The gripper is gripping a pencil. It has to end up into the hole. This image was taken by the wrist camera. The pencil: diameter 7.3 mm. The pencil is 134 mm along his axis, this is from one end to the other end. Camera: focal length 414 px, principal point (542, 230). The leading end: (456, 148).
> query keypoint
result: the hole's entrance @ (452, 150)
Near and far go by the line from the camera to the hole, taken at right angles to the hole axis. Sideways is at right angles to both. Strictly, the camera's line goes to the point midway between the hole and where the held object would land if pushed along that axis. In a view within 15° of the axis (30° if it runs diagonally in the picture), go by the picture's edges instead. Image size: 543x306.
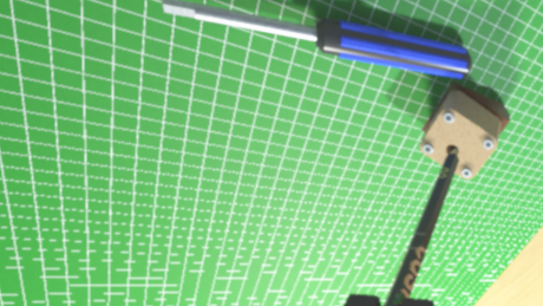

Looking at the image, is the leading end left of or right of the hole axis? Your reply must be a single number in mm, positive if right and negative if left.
+1.8

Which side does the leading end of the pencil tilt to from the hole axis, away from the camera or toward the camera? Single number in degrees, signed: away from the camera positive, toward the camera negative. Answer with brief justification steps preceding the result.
Leading end at (456, 148)
50 mm back along its center line: (435, 201)
If it were straight, that would be at (438, 200)
The difference has a component of 2.3 px away from the camera
At about 1.86 px/mm, that's 2.3 / 1.86 = 1.2 mm
Its rear end leans asin(1.2 / 50) = 1° that way, so its leading end points toward the camera
Answer: -1

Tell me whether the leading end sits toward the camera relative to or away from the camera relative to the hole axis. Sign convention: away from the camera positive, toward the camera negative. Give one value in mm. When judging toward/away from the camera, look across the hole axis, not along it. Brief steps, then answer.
Leading end at (456, 148), hole at (452, 150)
Gap along the axis ≈ 27.0 mm
Pushed straight in, it lands at (463, 128)
Its miss has a component of 24.8 px toward the camera
Scale that way ≈ 1.51 px/mm
Offset = 24.8 / 1.51 = 16.4 mm
Answer: -16.4

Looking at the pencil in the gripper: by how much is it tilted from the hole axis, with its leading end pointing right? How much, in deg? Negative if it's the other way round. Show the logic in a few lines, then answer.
Leading end at (456, 148)
50 mm back along its center line: (435, 201)
If it were straight, that would be at (438, 200)
The difference has a component of 2.3 px left
At about 2.36 px/mm, that's 2.3 / 2.36 = 1.0 mm
Its rear end leans asin(1.0 / 50) = 1° that way, so its leading end points right
Answer: +1

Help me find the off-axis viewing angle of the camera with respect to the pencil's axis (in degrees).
30 deg

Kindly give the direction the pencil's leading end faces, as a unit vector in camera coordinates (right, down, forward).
[0.02, -0.62, 0.79]

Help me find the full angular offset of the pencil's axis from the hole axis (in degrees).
2 deg
